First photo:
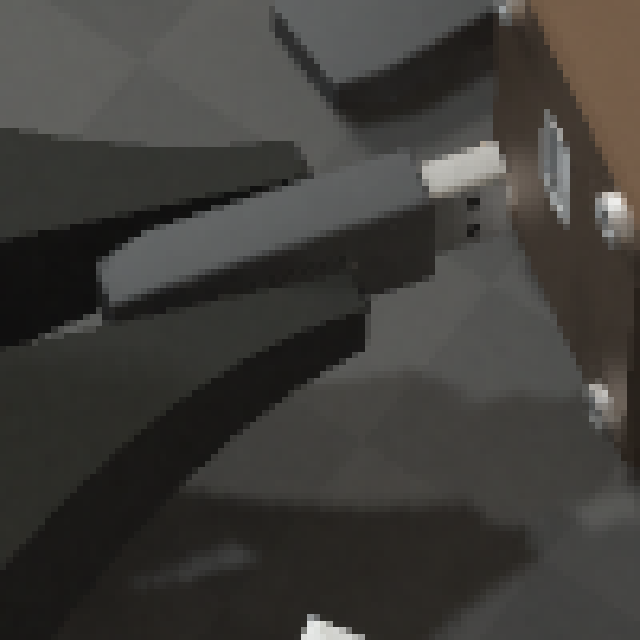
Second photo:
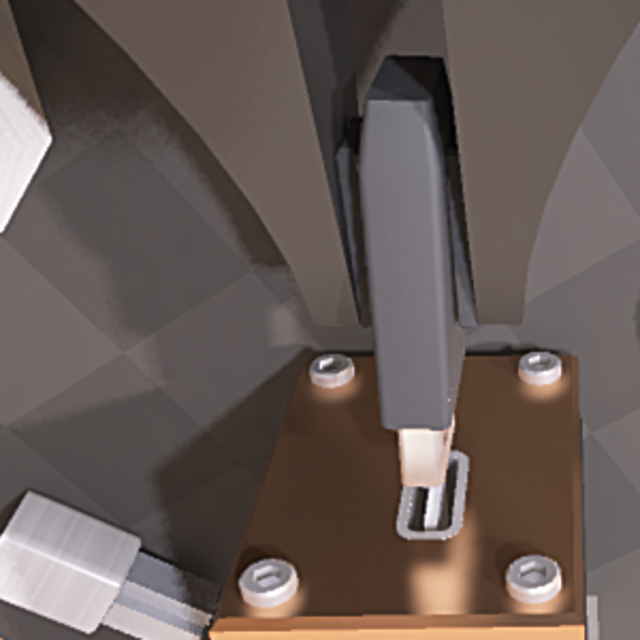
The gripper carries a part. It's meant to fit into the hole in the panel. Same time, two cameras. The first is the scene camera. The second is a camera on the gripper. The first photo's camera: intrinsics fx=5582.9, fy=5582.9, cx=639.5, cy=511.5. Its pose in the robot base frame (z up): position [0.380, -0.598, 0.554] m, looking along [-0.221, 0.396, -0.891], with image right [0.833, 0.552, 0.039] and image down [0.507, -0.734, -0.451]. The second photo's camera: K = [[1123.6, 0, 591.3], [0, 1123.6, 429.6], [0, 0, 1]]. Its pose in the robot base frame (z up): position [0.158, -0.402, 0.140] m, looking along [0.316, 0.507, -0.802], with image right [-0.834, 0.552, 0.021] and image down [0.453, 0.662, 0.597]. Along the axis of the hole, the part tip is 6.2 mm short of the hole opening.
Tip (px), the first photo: (502, 186)
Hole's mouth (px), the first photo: (556, 167)
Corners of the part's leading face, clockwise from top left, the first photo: (494, 136), (510, 173), (509, 234), (494, 198)
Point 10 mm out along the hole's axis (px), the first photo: (469, 197)
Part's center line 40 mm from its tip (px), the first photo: (148, 300)
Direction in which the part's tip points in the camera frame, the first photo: [0.93, -0.31, 0.17]
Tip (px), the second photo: (429, 452)
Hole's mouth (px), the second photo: (433, 492)
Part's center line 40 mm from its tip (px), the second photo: (409, 124)
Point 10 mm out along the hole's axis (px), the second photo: (426, 427)
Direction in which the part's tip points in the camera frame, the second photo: [-0.03, 0.82, 0.58]
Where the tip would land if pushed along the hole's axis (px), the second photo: (433, 492)
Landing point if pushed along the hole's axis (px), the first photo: (556, 167)
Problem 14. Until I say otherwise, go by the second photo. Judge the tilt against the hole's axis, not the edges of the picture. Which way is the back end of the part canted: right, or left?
It's canted right.
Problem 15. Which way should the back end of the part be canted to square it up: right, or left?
It should be canted left.
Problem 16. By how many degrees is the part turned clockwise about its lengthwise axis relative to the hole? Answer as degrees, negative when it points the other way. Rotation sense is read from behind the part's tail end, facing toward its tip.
1
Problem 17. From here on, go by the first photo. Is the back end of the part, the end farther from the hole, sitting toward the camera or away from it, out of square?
Away from it
